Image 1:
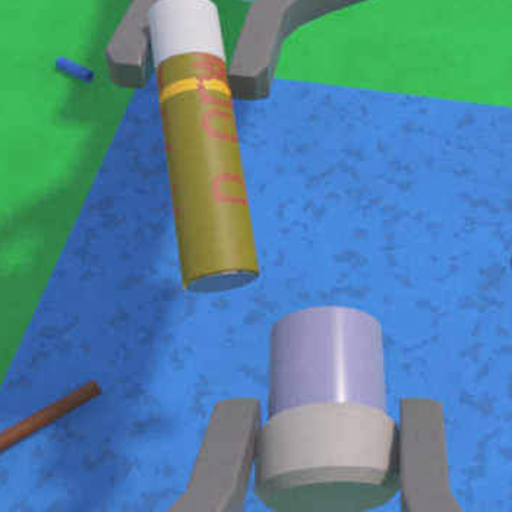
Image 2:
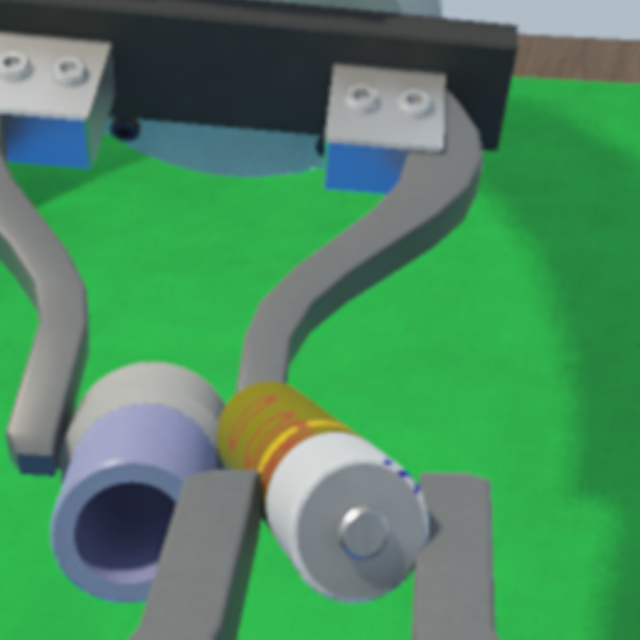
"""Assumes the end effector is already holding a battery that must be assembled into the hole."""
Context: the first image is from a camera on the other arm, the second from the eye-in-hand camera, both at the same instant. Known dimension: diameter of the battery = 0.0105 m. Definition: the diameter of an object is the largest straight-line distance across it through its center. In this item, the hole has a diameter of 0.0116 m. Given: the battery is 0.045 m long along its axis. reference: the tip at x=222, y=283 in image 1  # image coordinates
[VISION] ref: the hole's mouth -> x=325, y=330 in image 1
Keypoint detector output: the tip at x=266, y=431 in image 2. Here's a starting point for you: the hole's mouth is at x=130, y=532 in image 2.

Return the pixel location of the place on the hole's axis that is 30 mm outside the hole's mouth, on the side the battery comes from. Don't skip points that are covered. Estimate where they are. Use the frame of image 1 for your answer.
x=322, y=170

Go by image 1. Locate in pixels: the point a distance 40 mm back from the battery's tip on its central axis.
x=186, y=33

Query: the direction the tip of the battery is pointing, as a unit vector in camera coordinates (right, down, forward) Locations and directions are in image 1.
[0.22, 0.91, -0.35]

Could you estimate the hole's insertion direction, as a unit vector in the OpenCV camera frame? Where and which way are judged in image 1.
[0.07, 0.79, -0.61]

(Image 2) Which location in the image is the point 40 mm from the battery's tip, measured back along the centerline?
x=349, y=517

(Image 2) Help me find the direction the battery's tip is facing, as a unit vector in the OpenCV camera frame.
[-0.30, 0.11, 0.95]

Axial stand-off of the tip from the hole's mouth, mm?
2.0 mm

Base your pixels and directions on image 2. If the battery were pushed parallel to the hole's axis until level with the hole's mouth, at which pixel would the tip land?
x=266, y=423

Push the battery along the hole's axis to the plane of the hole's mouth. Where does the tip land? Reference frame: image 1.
x=221, y=296

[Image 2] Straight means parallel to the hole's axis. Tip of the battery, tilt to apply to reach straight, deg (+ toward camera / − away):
17°

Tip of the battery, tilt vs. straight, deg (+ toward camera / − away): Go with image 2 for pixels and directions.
-17°

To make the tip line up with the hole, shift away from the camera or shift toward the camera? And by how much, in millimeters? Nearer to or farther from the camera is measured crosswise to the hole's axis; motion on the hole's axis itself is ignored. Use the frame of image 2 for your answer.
Away, 13.6 mm

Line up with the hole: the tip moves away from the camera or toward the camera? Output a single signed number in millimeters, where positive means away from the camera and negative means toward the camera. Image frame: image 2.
13.6

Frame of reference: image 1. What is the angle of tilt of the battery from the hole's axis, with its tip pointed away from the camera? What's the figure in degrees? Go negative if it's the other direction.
15

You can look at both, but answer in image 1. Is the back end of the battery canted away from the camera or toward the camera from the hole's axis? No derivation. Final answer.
Toward
